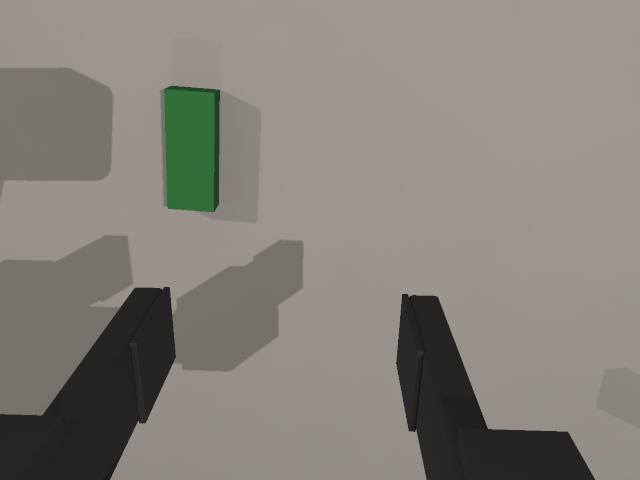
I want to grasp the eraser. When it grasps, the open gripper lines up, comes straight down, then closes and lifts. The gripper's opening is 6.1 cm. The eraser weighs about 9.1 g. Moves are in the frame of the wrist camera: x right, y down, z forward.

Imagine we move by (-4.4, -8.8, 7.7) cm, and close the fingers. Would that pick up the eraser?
Yes.
